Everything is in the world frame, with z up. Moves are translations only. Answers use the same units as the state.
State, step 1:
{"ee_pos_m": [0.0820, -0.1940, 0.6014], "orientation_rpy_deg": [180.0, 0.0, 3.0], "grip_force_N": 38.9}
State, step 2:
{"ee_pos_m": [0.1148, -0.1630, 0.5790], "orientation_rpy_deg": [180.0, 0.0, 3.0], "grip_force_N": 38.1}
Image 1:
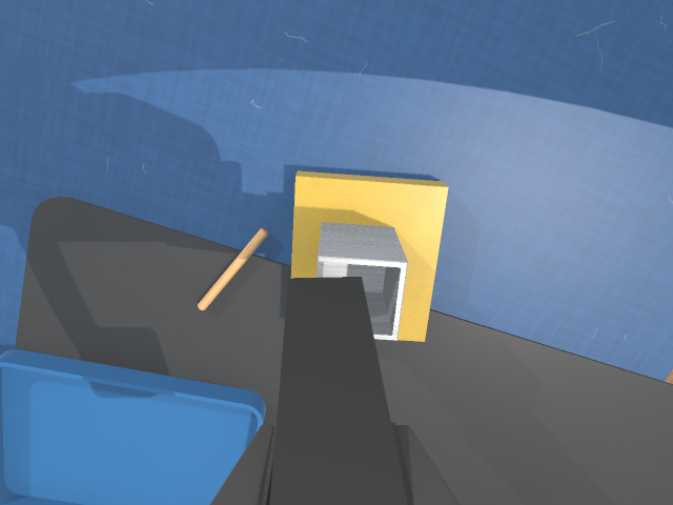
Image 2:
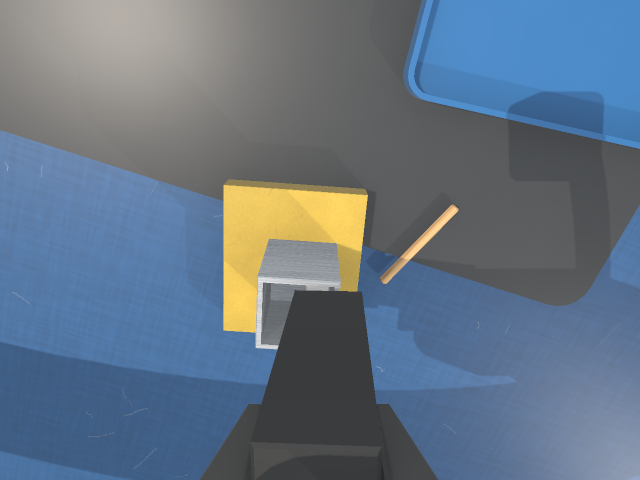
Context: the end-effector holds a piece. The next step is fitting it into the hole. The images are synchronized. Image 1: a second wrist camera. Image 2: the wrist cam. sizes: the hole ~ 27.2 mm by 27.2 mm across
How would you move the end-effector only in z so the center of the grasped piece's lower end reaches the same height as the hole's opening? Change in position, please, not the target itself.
[0.0000, 0.0000, -0.0045]
